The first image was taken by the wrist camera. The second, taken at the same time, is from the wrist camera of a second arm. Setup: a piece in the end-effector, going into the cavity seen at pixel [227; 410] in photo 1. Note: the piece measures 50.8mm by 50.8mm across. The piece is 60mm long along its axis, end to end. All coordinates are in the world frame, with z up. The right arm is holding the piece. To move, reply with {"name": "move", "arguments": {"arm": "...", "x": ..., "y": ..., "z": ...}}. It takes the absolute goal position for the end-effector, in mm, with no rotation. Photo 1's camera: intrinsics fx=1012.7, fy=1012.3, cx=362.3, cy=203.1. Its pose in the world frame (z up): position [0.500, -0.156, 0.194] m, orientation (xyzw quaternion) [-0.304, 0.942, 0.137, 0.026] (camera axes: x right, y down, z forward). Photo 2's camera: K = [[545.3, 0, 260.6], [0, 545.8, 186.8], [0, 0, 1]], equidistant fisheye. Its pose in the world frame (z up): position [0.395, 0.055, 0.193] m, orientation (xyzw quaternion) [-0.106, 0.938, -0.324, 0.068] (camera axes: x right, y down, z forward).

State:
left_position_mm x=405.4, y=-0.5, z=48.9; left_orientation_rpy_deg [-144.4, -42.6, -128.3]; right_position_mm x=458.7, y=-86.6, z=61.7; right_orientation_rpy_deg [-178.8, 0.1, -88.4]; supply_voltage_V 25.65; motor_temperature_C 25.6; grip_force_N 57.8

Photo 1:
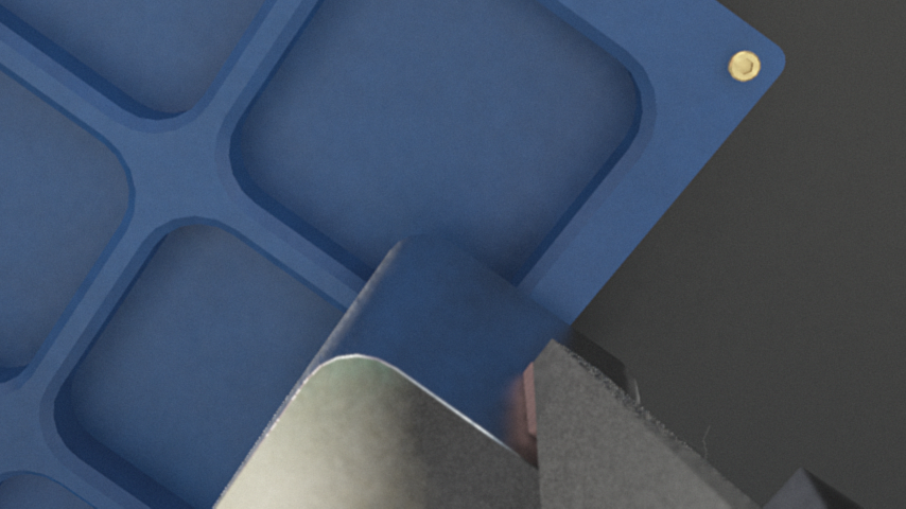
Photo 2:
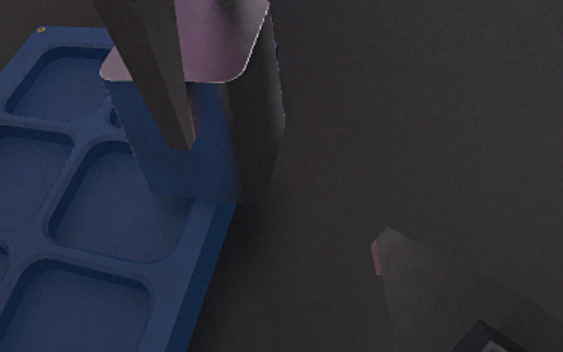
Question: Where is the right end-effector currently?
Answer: x=458.7, y=-86.6, z=61.7
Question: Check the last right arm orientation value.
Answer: [-178.8, 0.1, -88.4]
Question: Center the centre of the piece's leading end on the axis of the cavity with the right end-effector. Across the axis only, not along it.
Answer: {"name": "move", "arguments": {"arm": "right", "x": 490.9, "y": -59.5, "z": 61.7}}
